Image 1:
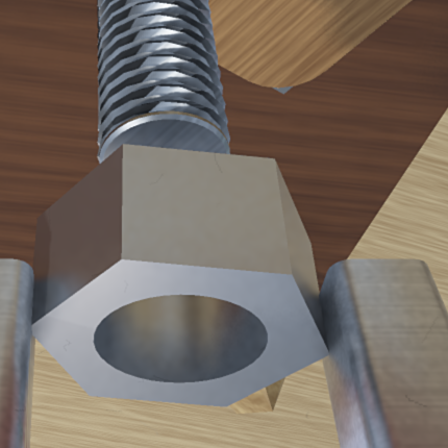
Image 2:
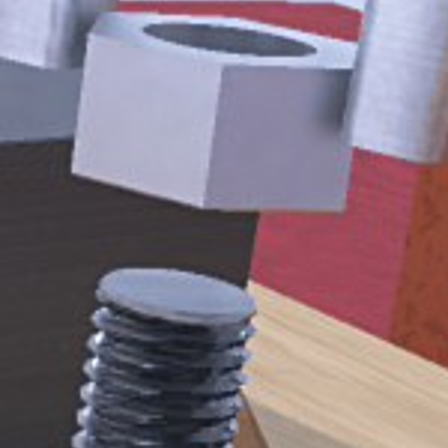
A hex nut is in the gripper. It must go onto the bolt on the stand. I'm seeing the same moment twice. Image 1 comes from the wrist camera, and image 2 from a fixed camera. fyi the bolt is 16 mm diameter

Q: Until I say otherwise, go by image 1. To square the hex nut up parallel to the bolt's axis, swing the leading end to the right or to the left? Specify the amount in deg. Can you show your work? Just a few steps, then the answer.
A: Leading end at [175, 228]
10 mm back along its center line: [178, 309]
If it were straight, that would be at [181, 309]
The difference has a component of 3.3 px to the left
At about 10.11 px/mm, that's 3.3 / 10.11 = 0.3 mm
Its rear end leans asin(0.3 / 10) = 2° that way, so its leading end points to the right
So: left, 2°

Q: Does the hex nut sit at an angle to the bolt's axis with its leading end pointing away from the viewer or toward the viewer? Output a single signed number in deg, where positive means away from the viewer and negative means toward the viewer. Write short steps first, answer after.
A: Leading end at [175, 228]
10 mm back along its center line: [178, 309]
If it were straight, that would be at [181, 309]
The difference has a component of 0.5 px toward the viewer
At about 5.29 px/mm, that's 0.5 / 5.29 = 0.1 mm
Its rear end leans asin(0.1 / 10) = 1° that way, so its leading end points away from the viewer
So: +1

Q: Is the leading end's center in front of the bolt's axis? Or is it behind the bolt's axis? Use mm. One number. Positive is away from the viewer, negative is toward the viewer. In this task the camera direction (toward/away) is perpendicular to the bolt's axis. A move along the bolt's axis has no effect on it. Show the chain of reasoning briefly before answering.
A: Image 1: leading end at [175, 228], bolt at [164, 161]
Image 2: leading end at [209, 178], bolt at [179, 290]
Let g be the gap along the axis, d the offset away from image 1's camera, and s the offset to the right in image 1
s ≈ 0.6 mm
In image 1 it looks 7.2 mm out along the axis: 0.76 g + 0.65 d = 7.2
In image 2 it looks 11.1 mm out along the axis: 0.97 g - 0.25 d - 0.08 s = 11.1
Solving: g = 11.0 mm, d = -1.8 mm
So: -1.8

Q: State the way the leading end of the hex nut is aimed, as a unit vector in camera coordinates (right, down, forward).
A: [0.03, -0.73, 0.68]

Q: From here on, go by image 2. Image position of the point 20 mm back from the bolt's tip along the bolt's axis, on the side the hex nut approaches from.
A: [212, 89]

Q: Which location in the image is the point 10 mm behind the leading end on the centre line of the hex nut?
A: [223, 76]

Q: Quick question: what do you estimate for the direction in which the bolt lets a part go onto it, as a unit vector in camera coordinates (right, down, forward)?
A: [-0.13, 0.96, 0.26]

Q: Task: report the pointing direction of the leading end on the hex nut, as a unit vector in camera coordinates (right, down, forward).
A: [-0.10, 0.97, 0.24]

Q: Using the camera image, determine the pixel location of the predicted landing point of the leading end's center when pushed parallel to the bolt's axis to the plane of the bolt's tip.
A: [191, 288]

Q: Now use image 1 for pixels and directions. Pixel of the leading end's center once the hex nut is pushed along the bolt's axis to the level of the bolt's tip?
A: [168, 150]

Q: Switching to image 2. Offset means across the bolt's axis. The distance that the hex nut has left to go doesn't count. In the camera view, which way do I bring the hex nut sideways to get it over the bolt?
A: To the left

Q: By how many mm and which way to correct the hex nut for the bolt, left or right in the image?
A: 1.1 mm left
